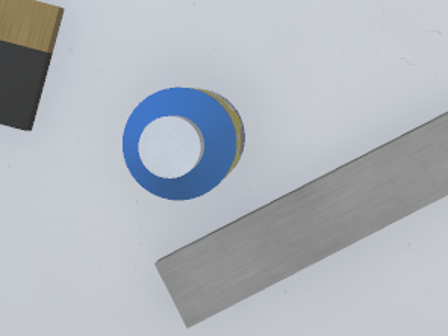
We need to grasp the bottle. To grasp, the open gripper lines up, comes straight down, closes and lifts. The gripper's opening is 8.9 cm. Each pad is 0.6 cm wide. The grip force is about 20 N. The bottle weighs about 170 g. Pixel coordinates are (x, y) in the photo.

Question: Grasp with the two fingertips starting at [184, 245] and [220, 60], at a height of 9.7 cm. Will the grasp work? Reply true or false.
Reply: false
